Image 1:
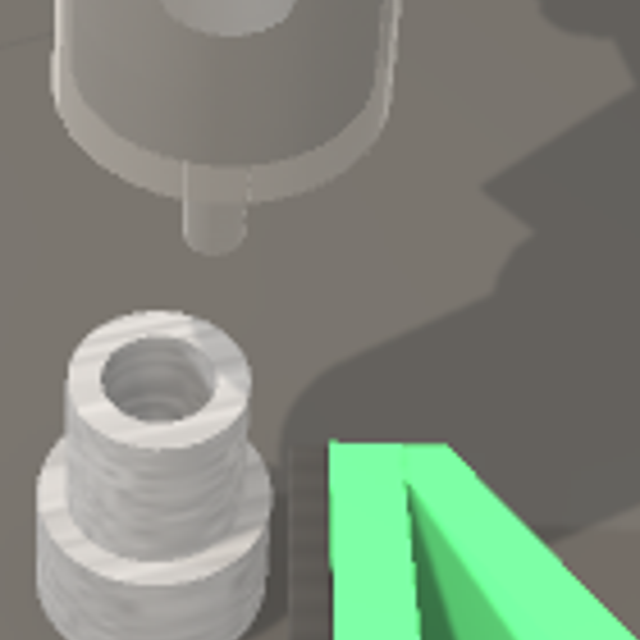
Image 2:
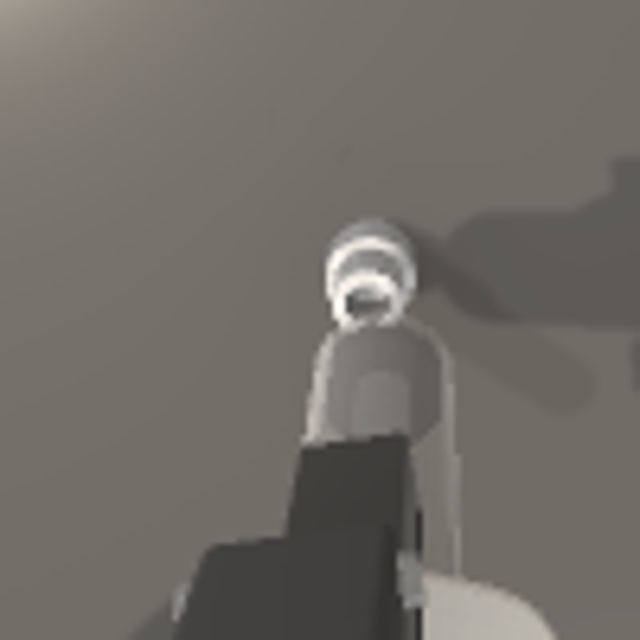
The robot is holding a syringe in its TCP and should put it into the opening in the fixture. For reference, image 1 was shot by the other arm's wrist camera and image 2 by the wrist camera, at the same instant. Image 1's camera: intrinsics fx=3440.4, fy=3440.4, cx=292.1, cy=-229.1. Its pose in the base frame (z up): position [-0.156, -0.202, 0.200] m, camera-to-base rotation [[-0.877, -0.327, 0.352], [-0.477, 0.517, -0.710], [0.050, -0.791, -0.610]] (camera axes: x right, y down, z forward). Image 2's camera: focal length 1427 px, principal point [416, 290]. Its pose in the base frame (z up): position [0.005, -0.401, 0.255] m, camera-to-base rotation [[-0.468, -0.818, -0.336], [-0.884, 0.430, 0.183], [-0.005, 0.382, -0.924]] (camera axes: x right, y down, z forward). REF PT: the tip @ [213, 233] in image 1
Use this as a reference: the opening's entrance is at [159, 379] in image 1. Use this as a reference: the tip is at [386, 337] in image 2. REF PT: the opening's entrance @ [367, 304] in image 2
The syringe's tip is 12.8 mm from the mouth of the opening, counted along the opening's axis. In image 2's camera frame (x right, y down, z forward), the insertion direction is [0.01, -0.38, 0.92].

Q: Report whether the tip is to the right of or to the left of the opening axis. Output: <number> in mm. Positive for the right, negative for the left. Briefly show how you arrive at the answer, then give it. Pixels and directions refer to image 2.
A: Tip at [386, 337], opening at [367, 304]
Gap along the axis ≈ 12.8 mm
Pushed straight in, it lands at [387, 307]
Its miss has a component of 20.2 px to the right
Scale that way ≈ 5.62 px/mm
Offset = 20.2 / 5.62 = 3.6 mm
=> 3.6
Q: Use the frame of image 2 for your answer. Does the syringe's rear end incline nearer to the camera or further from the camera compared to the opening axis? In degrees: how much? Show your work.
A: Tip at [386, 337]
30 mm back along its center line: [381, 420]
If it were straight, that would be at [381, 419]
The difference has a component of 1.2 px further from the camera
At about 5.91 px/mm, that's 1.2 / 5.91 = 0.2 mm
Its rear end leans asin(0.2 / 30) = 0° that way
=> 0°
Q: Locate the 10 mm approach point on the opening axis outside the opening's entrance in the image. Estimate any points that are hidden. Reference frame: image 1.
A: [163, 277]
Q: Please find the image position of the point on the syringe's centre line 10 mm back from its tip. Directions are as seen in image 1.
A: [219, 126]
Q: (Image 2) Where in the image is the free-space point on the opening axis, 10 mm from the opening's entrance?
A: [365, 327]
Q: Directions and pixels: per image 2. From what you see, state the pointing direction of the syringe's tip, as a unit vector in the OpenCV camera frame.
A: [0.00, -0.39, 0.92]
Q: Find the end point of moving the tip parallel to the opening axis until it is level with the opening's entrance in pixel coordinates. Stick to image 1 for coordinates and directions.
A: [206, 364]
